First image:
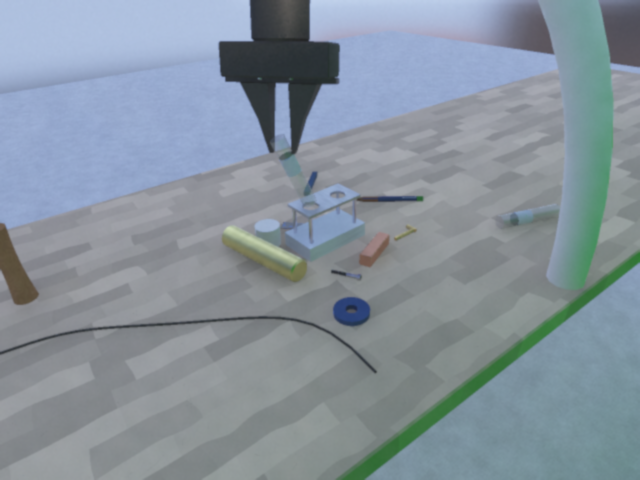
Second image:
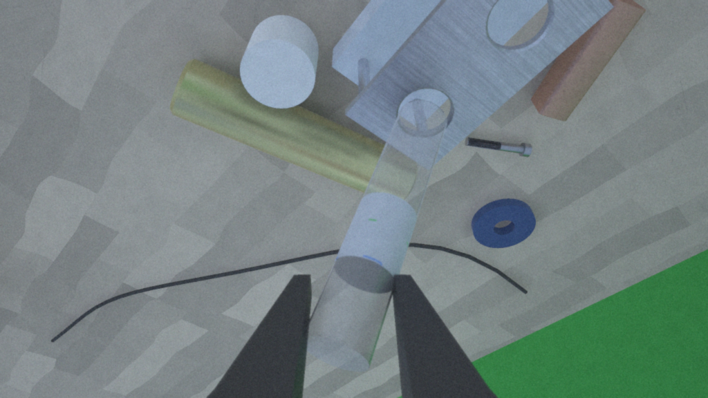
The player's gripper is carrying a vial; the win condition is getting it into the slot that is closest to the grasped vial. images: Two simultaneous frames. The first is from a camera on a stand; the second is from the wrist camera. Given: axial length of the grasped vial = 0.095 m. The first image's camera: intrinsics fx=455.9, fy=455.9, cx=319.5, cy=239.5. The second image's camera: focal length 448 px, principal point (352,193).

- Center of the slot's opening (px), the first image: (311,205)
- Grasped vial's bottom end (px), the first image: (310,203)
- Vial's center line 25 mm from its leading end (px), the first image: (301,187)
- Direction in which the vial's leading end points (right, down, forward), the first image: [0.38, 0.73, 0.56]
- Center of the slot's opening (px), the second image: (425,113)
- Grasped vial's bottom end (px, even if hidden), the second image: (423,118)
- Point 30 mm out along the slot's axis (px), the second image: (436,161)
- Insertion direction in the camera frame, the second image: [0.00, -0.66, 0.75]
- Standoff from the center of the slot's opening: 0.003 m
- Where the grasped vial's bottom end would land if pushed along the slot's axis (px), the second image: (422,113)
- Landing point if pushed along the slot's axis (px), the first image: (310,205)
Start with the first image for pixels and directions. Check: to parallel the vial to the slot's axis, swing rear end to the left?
No
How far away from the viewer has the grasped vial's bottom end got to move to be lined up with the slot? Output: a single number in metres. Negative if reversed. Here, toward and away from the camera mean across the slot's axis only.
0.000
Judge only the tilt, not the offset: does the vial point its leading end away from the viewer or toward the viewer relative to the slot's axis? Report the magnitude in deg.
Away, 4°
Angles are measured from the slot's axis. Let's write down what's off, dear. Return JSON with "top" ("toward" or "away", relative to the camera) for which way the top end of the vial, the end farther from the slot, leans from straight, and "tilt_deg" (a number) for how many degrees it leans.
{"top": "toward", "tilt_deg": 4}
